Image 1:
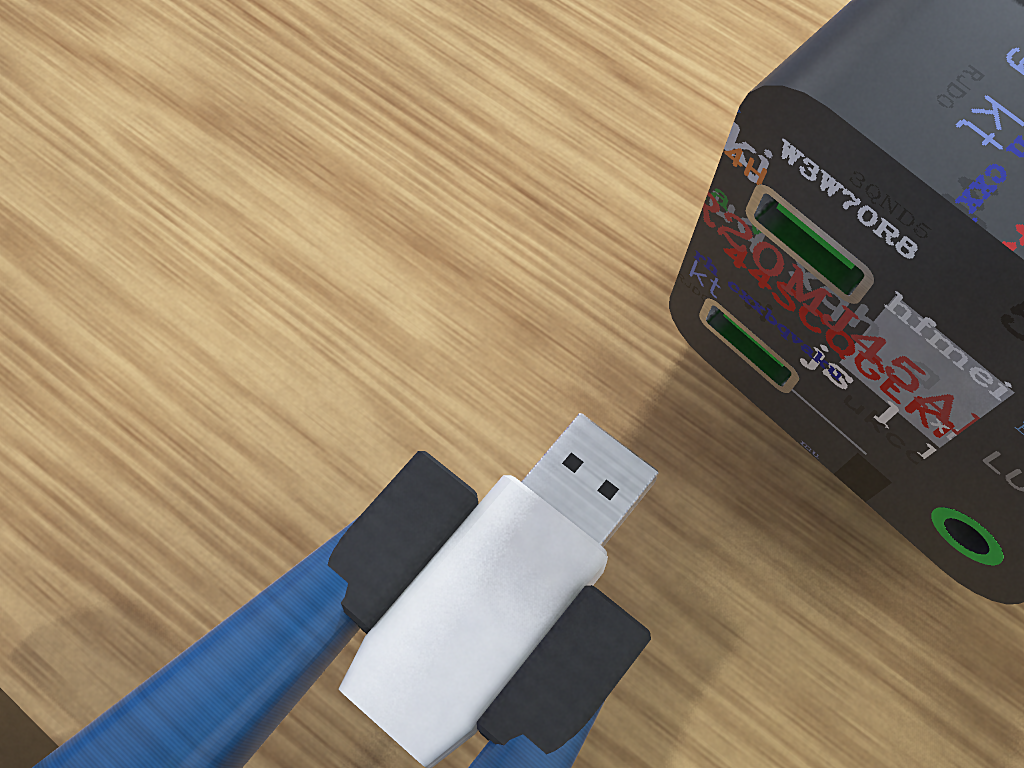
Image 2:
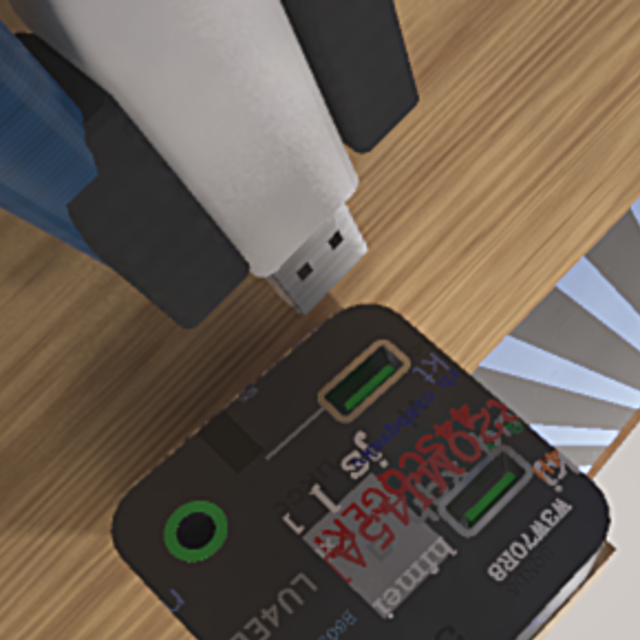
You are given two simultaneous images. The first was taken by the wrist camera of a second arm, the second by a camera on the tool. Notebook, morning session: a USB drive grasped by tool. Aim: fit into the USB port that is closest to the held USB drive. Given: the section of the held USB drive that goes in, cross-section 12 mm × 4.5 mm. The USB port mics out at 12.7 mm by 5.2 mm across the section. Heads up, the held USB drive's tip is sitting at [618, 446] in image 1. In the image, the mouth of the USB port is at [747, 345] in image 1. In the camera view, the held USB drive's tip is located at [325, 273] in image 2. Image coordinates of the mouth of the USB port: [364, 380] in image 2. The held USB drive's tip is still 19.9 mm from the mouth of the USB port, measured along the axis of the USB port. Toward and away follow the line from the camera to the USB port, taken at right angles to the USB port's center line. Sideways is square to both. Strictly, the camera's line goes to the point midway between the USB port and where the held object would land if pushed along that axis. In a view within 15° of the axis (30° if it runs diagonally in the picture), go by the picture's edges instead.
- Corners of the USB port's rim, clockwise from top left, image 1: [713, 303], [793, 372], [782, 387], [705, 320]
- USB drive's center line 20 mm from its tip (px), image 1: [513, 573]
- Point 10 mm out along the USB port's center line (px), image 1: [693, 399]
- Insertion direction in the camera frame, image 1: [0.71, -0.66, 0.26]
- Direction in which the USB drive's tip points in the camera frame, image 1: [0.64, -0.72, 0.28]
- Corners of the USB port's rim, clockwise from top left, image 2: [322, 397], [382, 344], [405, 364], [345, 418]
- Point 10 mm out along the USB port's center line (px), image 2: [346, 345]
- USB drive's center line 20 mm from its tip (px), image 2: [246, 150]
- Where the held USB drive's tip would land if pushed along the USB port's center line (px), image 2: [363, 356]
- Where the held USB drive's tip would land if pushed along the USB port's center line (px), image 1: [725, 340]
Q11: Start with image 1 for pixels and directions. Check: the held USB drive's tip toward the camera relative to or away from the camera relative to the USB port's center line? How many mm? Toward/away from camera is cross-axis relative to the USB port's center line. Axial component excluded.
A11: 3.4 mm away
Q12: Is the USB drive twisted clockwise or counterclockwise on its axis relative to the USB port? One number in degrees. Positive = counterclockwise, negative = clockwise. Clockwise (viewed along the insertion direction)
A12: +2
